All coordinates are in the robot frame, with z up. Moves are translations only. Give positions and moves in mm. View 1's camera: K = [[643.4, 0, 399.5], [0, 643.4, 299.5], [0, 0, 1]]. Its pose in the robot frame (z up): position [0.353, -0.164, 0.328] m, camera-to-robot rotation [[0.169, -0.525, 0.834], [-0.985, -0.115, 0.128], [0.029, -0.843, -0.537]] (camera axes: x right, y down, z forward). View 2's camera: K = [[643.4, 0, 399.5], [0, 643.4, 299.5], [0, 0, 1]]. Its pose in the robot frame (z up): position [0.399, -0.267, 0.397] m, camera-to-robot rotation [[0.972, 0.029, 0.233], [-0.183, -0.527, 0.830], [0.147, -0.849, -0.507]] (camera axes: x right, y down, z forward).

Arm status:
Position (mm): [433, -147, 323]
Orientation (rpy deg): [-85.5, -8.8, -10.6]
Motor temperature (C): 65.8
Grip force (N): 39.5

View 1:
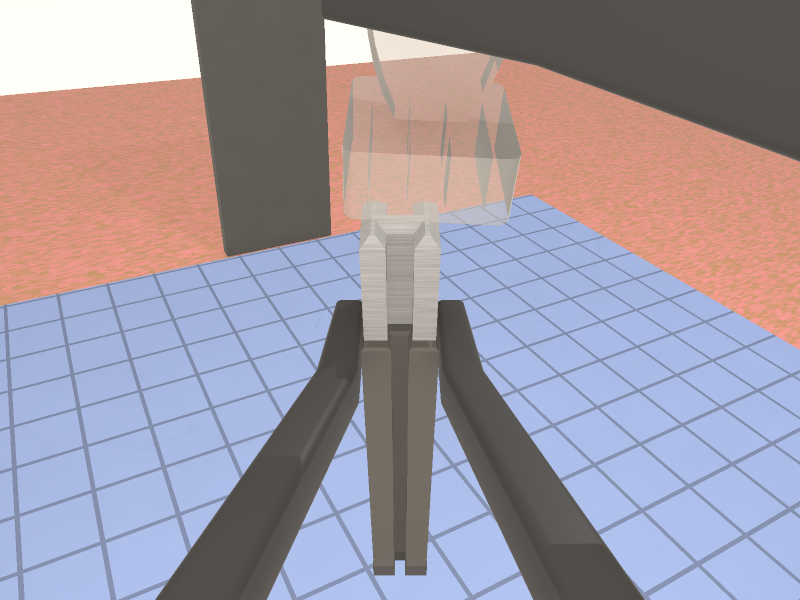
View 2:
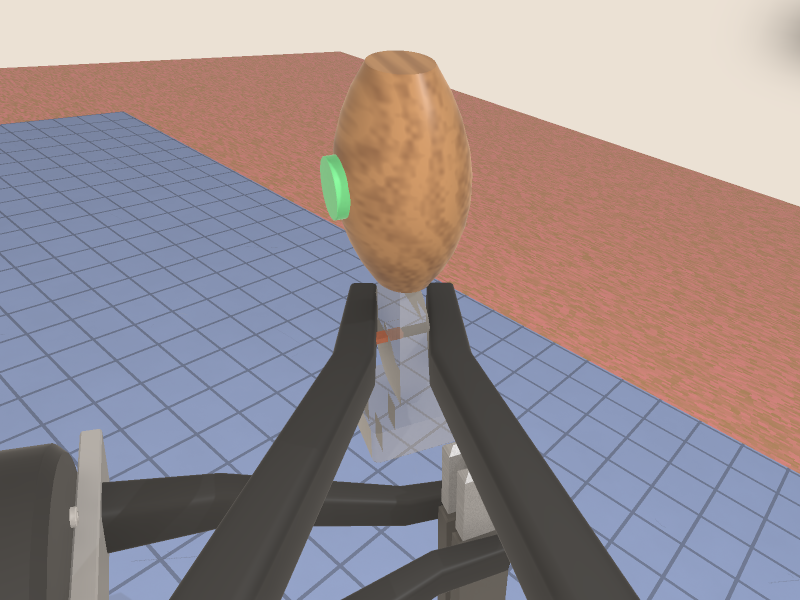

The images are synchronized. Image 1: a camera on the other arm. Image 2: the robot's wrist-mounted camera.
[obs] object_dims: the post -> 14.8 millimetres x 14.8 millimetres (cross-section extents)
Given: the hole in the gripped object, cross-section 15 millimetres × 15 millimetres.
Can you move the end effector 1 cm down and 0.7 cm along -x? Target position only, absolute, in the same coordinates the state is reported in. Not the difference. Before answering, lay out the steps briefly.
Now at [433, -147, 323]
Move by [-7, 0, -10]
x: 433 - 7 = 426
y: -147 + 0 = -147
z: 323 - 10 = 313
Answer: [426, -147, 313]

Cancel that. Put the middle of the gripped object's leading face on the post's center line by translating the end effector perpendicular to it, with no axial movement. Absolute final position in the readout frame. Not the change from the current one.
[454, -140, 327]

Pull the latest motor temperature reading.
65.8 C
